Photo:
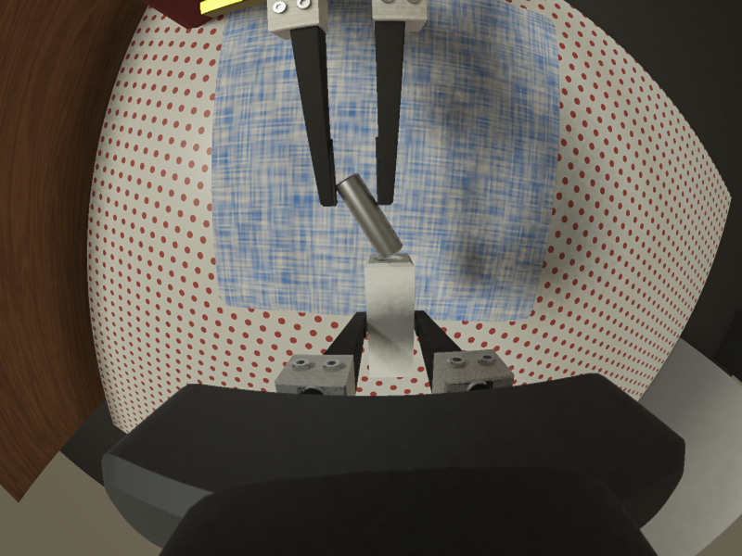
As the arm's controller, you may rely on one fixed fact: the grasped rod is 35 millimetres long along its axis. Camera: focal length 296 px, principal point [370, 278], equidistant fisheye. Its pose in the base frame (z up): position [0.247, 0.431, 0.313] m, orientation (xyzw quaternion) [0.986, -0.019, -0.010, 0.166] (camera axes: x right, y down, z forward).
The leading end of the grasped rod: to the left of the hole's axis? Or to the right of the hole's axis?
Right
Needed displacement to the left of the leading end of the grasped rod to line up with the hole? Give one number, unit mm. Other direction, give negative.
1.6
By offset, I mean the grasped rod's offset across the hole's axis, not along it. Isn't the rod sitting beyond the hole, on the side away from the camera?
No
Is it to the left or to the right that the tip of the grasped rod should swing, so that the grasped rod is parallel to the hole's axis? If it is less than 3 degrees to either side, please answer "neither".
Left
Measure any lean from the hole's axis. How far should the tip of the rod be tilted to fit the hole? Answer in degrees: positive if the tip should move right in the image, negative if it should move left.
-29.2°
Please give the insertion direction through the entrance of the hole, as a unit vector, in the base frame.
[0.00, -1.00, 0.07]
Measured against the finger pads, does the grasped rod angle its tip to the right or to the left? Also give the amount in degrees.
Right, 30.6 degrees
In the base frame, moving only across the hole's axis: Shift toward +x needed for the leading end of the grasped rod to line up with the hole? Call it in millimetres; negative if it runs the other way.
-1.1
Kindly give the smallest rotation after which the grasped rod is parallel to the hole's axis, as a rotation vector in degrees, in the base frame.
[-5, -2, -29]
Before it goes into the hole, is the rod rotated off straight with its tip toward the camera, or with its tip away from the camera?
It's rotated with its tip away from the camera.
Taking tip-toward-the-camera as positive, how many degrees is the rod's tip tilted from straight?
-6.8 degrees
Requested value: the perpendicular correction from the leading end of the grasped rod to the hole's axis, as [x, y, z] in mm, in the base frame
[-1.1, -0.8, -12.2]
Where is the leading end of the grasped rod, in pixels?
[392, 252]
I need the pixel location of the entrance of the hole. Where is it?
[388, 258]
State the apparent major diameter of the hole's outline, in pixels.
25 px
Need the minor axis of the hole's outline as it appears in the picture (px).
5 px
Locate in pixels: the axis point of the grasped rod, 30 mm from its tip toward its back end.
[352, 190]
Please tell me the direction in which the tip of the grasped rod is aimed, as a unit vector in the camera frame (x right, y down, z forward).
[0.53, 0.80, 0.29]
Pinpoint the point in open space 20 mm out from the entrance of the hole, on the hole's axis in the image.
[387, 214]
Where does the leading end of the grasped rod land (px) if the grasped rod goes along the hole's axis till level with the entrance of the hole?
[392, 263]
